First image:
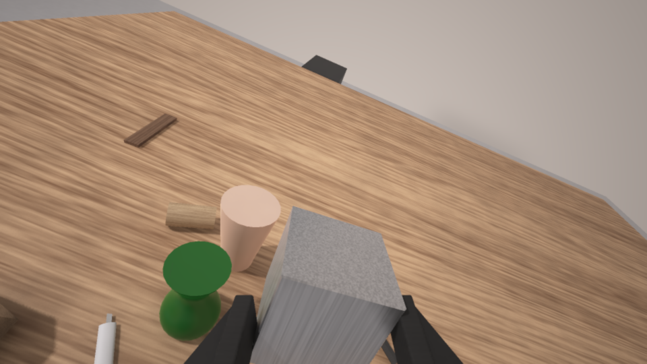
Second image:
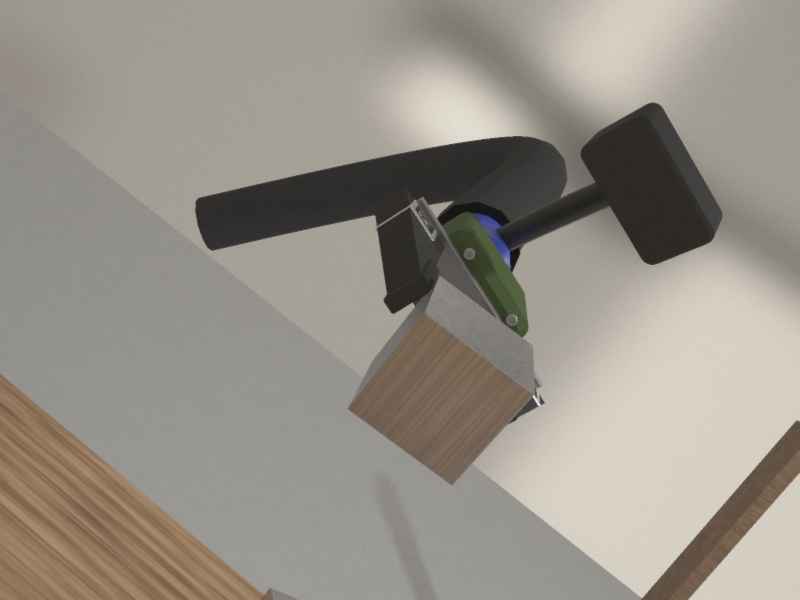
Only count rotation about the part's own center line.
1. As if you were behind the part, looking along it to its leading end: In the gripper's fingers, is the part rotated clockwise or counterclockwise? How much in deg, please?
20 deg clockwise

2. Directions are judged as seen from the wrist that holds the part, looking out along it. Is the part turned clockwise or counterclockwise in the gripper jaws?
clockwise
